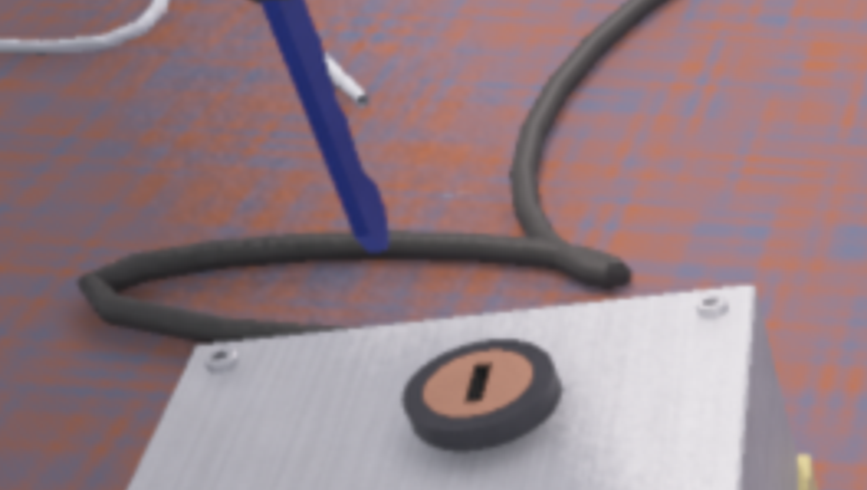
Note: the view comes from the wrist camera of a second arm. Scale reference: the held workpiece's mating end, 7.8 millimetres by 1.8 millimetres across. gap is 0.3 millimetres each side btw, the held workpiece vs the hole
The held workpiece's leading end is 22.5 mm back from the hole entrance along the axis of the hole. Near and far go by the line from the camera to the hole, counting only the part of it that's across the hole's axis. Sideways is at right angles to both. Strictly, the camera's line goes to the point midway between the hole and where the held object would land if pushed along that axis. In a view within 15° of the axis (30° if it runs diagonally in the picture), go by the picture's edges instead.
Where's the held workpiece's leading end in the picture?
(379, 246)
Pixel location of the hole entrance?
(478, 382)
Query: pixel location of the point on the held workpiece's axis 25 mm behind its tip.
(293, 24)
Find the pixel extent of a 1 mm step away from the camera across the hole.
4.4
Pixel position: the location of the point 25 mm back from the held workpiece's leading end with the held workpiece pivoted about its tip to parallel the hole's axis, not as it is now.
(287, 36)
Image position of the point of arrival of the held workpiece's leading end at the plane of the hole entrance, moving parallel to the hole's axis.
(448, 403)
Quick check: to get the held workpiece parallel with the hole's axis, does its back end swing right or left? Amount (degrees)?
left, 2°
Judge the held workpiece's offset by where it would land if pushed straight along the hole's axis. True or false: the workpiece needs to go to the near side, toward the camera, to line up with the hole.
False
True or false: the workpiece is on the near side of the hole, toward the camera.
True
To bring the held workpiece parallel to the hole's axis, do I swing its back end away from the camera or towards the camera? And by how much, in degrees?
towards, 7°
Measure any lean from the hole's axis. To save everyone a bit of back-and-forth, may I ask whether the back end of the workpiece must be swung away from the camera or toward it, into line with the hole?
Toward
